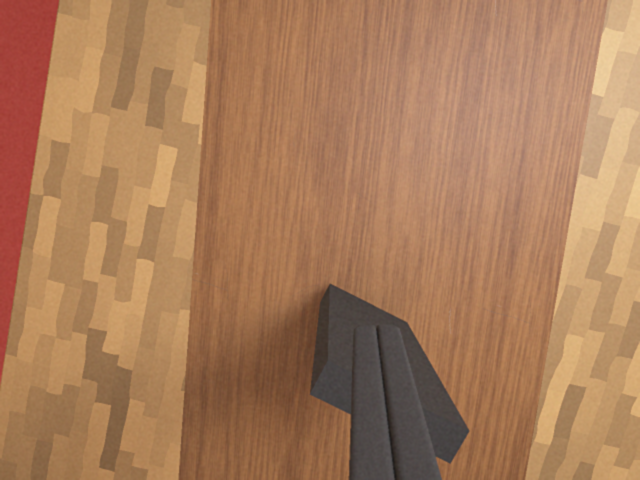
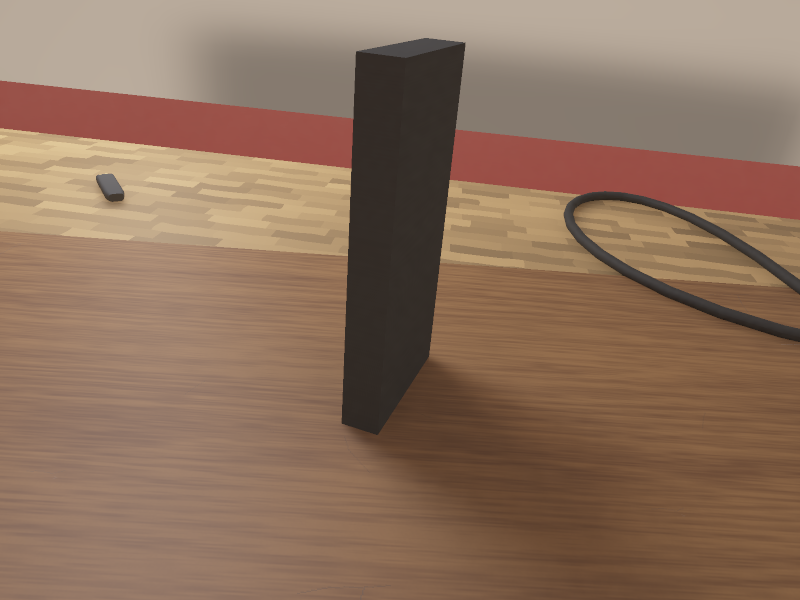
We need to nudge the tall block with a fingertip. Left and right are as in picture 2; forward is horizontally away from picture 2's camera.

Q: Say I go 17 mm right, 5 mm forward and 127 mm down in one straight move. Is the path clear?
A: No.
